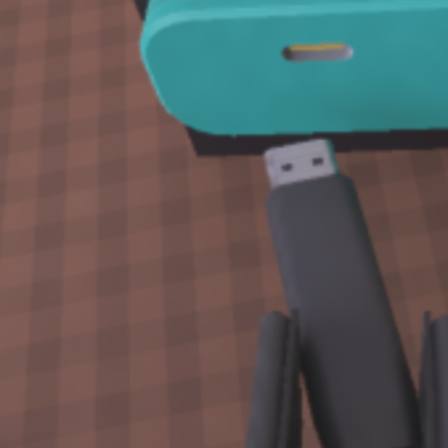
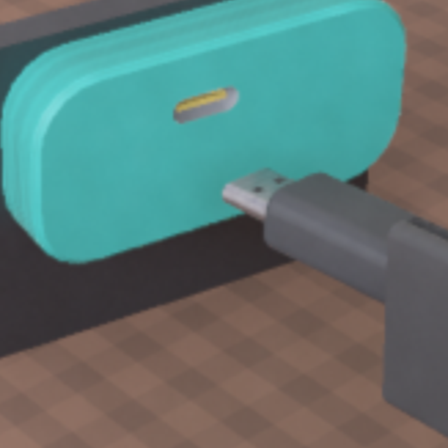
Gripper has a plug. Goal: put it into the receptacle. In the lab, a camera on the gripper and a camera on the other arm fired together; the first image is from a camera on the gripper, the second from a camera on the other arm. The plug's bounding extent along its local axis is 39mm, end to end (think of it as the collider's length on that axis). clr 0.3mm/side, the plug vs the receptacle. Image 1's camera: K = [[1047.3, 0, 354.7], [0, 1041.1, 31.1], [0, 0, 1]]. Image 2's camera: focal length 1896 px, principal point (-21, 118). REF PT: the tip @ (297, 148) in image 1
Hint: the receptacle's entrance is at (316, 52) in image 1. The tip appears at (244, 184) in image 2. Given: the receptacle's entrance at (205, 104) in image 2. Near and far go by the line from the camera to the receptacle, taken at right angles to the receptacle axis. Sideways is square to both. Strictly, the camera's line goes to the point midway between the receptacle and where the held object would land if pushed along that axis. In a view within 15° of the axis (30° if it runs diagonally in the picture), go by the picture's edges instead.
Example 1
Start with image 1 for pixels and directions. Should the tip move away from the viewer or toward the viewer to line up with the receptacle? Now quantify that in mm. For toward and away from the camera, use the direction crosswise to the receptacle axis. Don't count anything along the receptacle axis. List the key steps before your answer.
Image 1: tip at (297, 148), receptacle at (316, 52)
Image 2: tip at (244, 184), receptacle at (205, 104)
Let g be the gap along the axis, d the offset away from image 1's camera, and s the offset to the right in image 1
s ≈ -1.3 mm
In image 1 it looks 11.7 mm out along the axis: 0.77 g + 0.64 d = 11.7
In image 2 it looks 4.1 mm across the axis (down is positive): 0.81 d - 0.58 s = 4.1
Solving: g = 11.8 mm, d = 4.1 mm
Answer: Toward, 4.1 mm

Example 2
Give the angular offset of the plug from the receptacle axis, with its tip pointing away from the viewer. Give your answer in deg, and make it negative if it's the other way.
4

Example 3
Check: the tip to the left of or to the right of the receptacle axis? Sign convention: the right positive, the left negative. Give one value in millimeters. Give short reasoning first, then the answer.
Tip at (297, 148), receptacle at (316, 52)
Gap along the axis ≈ 11.9 mm
Pushed straight in, it lands at (304, 71)
Its miss has a component of 10.3 px to the left
Scale that way ≈ 7.96 px/mm
Offset = 10.3 / 7.96 = 1.3 mm
Answer: -1.3

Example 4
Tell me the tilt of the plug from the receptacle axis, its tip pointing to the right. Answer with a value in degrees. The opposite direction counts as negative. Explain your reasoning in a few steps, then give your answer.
Tip at (297, 148)
30 mm back along its center line: (357, 380)
If it were straight, that would be at (274, 393)
The difference has a component of 80.9 px to the right
At about 9.91 px/mm, that's 80.9 / 9.91 = 8.2 mm
Its back end leans asin(8.2 / 30) = 16° that way, so its tip points to the left
Answer: -16

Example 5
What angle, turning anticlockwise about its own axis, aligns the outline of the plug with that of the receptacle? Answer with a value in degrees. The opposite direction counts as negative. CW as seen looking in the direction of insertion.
7

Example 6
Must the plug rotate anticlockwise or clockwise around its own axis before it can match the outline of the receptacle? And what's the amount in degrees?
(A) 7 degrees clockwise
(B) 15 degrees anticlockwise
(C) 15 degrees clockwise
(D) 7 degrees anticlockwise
D
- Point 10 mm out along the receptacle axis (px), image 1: (311, 117)
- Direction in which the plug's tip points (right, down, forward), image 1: [-0.24, -0.70, 0.67]
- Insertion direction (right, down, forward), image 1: [0.04, -0.76, 0.65]
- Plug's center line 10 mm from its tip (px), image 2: (314, 217)
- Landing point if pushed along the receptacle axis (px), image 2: (189, 136)
